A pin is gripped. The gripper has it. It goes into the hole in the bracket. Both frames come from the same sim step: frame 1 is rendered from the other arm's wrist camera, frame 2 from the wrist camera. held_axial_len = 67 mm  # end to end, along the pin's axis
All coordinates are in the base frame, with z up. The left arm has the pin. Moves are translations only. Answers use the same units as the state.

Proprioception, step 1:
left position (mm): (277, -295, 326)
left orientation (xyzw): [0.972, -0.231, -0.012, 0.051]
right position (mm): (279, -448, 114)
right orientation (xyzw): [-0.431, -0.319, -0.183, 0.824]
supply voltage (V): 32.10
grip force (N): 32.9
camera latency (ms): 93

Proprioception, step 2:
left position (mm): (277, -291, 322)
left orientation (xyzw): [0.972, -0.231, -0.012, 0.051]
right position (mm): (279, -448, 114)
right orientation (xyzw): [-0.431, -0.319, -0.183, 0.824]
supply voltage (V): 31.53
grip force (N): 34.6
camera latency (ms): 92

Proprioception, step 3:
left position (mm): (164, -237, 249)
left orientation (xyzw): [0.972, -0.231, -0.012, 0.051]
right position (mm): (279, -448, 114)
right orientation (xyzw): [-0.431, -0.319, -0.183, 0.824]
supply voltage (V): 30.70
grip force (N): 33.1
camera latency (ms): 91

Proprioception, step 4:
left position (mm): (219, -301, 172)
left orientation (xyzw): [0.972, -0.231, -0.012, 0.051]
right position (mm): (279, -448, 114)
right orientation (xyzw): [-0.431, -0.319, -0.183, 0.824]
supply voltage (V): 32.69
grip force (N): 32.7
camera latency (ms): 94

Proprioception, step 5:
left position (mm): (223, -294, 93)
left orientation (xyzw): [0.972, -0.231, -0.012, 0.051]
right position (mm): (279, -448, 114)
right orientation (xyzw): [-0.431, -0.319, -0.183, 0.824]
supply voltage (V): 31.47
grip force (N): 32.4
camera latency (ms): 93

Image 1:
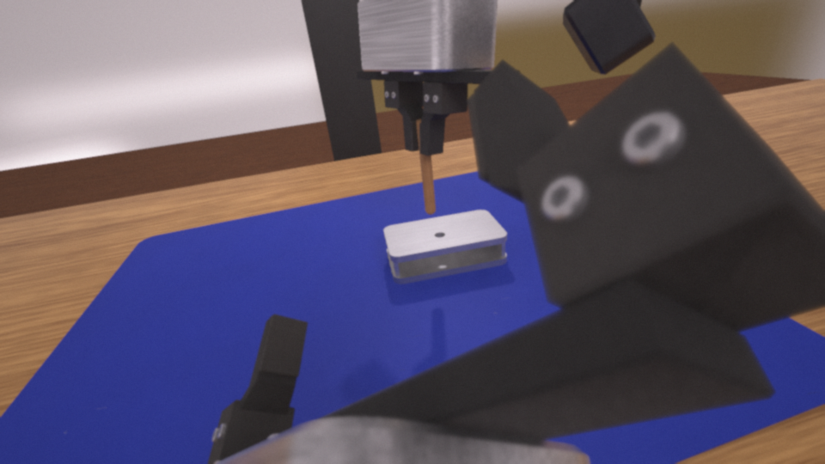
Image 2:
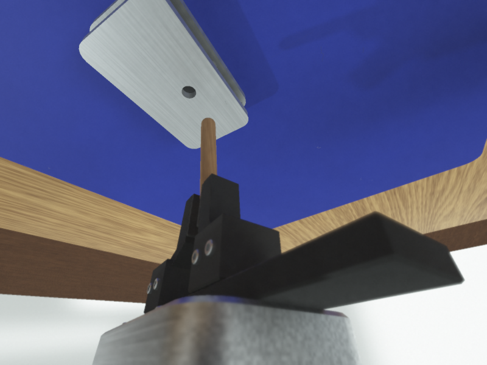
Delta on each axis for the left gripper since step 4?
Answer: (4, 7, -79)
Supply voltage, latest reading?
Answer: 31.47 V
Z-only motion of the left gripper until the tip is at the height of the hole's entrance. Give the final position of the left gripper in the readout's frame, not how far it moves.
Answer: (223, -294, 70)
